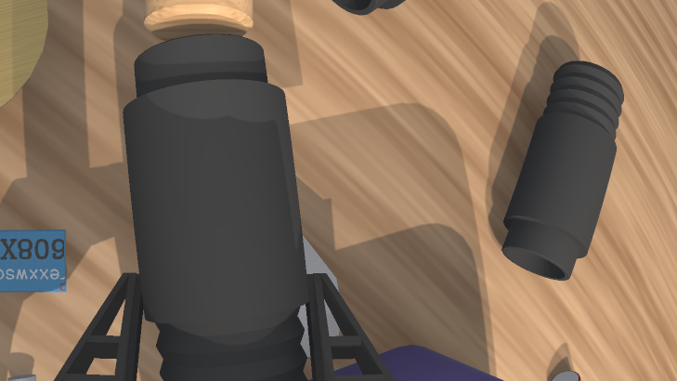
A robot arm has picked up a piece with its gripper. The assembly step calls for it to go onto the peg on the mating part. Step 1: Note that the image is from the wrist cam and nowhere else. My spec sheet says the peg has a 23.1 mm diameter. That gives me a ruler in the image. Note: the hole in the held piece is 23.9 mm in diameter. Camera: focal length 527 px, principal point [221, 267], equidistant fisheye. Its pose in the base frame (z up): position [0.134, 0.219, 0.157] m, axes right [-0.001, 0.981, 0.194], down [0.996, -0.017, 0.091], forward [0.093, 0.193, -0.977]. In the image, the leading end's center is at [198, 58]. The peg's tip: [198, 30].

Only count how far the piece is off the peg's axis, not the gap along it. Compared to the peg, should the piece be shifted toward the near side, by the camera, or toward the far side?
Toward the near side, 3.0 mm.

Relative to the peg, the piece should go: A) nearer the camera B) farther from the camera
A

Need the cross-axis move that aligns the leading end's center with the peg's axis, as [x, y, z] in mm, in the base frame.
[0.0, -0.6, 2.9]

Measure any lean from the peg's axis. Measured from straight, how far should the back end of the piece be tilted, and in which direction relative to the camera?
3°, away from the camera

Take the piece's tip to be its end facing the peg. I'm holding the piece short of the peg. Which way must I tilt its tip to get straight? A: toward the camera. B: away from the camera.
A

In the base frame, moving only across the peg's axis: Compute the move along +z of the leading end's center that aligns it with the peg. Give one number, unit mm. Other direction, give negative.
2.9

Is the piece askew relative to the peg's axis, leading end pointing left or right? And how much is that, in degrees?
6° left

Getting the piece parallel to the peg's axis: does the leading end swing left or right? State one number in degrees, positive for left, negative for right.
-6

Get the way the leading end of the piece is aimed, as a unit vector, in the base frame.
[-0.99, -0.10, -0.07]

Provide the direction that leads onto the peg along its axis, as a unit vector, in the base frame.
[-1.00, 0.00, 0.00]

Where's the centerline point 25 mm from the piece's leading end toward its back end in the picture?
[211, 171]

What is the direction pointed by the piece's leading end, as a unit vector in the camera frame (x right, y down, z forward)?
[-0.11, -0.99, -0.05]

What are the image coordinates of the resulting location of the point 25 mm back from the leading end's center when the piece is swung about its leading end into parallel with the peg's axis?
[198, 172]

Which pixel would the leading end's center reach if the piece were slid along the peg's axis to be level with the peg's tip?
[199, 35]

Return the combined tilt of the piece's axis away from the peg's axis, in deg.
7
